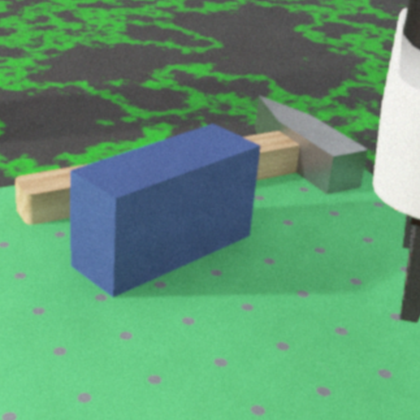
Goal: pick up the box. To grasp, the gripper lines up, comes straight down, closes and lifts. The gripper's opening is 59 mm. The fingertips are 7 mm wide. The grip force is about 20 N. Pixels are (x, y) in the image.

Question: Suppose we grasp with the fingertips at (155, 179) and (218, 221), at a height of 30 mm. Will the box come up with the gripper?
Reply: Yes
